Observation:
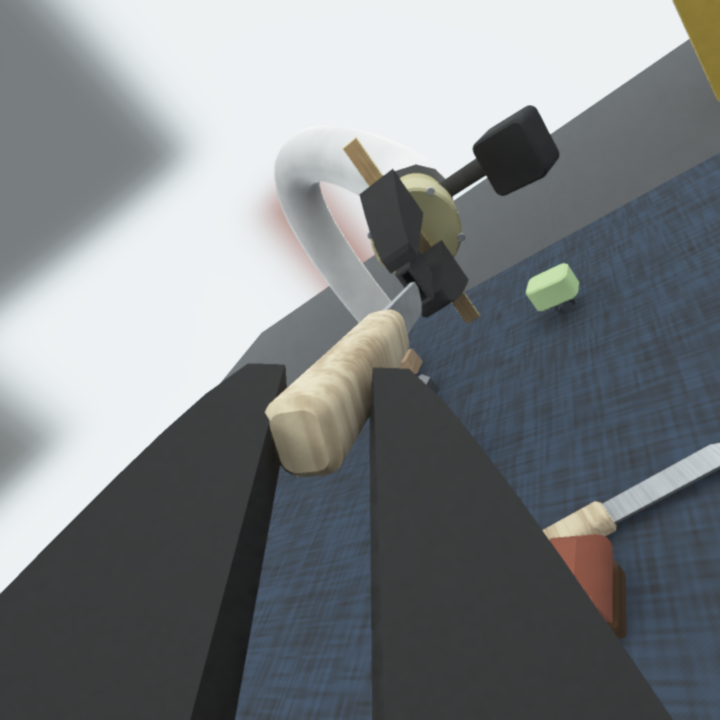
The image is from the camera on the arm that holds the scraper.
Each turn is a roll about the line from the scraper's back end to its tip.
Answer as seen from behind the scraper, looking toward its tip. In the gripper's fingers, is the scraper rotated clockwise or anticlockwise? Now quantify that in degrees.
17° anticlockwise
